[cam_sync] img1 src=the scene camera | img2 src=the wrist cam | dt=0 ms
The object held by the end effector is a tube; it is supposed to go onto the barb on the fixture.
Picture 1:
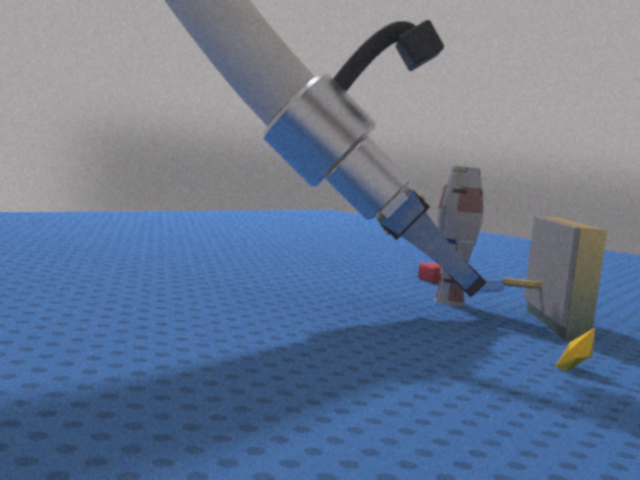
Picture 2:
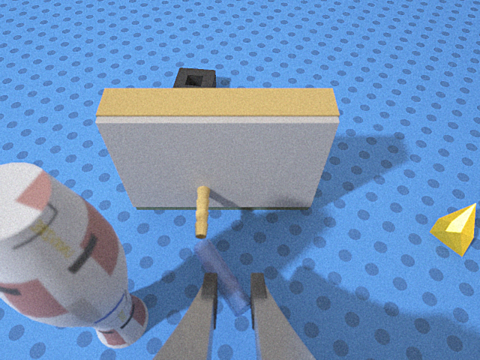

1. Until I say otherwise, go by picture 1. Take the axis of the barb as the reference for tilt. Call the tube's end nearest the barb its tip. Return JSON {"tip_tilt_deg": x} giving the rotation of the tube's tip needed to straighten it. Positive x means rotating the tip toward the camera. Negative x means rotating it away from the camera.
{"tip_tilt_deg": 33}

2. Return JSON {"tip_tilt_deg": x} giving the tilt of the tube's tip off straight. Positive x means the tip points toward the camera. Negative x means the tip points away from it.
{"tip_tilt_deg": -33}

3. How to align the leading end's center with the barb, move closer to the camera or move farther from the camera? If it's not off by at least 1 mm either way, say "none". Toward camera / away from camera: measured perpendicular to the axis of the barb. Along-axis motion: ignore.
none
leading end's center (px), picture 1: [499, 286]
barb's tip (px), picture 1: [503, 281]
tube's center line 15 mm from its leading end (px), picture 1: [485, 285]
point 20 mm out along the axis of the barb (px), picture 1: [477, 278]
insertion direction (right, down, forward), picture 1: [0.99, 0.10, -0.01]
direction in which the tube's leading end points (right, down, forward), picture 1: [0.84, 0.04, 0.54]
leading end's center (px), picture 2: [201, 244]
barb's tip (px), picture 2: [200, 236]
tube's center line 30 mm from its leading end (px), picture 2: [235, 296]
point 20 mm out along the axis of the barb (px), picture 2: [198, 276]
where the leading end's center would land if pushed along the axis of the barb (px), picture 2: [201, 240]
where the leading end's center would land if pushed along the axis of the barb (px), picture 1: [503, 286]

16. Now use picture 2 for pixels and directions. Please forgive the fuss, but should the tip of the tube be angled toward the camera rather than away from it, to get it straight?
Yes

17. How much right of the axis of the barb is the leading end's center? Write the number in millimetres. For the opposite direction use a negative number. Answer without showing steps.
1
